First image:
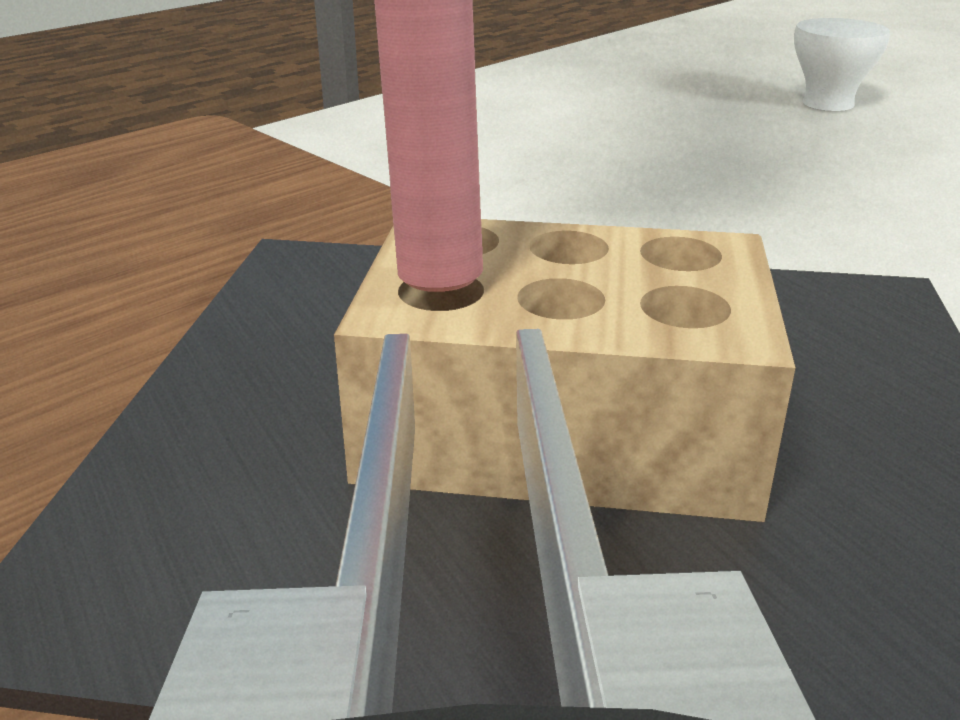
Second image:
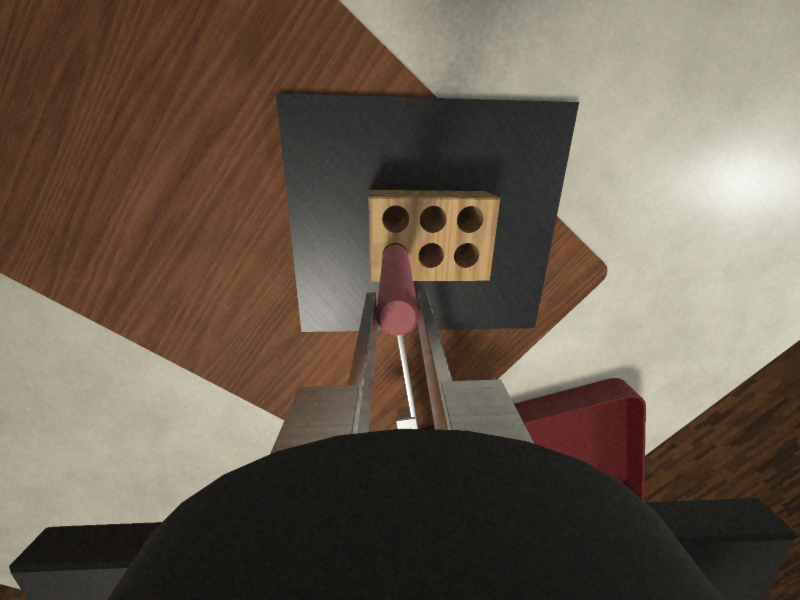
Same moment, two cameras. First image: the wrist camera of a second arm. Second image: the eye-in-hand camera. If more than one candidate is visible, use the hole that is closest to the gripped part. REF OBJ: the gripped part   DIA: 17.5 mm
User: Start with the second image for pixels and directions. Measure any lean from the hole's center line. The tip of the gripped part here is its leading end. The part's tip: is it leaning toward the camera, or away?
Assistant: away
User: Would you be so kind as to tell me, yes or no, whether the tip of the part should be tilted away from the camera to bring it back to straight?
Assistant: No
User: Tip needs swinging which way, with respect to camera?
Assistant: Toward the camera.
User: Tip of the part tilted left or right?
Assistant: Right
